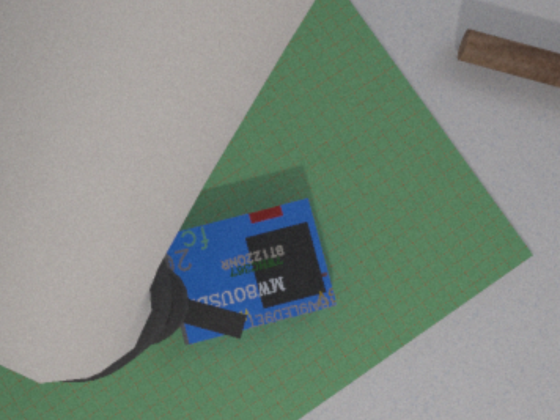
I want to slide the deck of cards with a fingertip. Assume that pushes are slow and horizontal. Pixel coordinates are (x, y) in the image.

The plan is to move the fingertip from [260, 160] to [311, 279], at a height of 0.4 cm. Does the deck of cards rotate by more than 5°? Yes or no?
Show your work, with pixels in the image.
In the image, it goes mostly down.
The center of mass is at [247, 270].
The push's line passes right of the center of mass.
Pushing down, right of the center of mass, turns it clockwise.
Answer: Yes
